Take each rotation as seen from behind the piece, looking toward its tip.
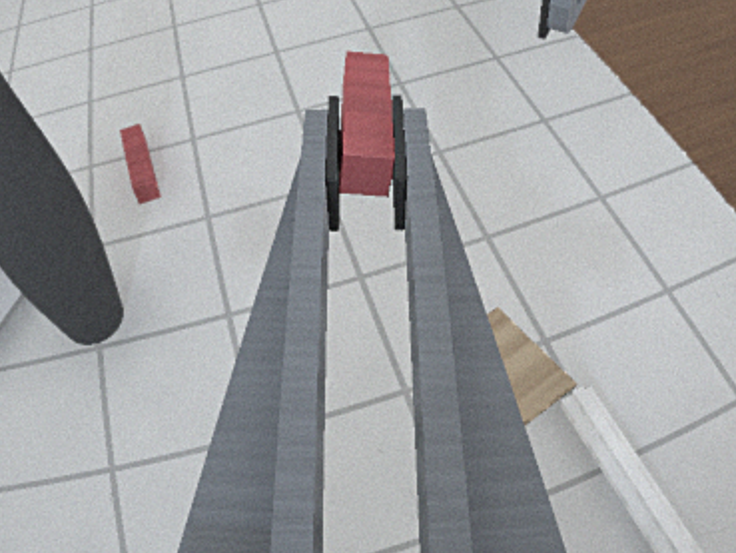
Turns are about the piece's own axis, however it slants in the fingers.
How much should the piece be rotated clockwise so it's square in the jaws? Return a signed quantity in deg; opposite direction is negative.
-7
